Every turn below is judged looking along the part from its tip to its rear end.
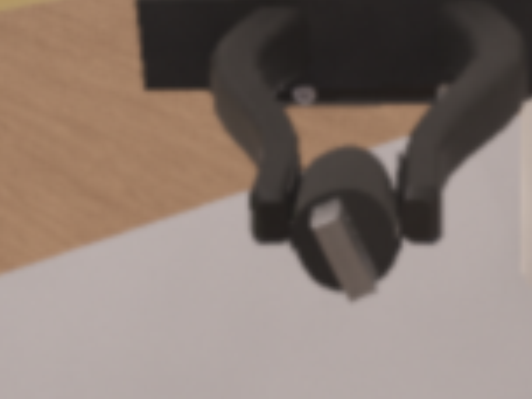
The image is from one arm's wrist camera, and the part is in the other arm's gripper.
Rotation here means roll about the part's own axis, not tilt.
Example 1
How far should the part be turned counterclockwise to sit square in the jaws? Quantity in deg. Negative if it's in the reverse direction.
-23
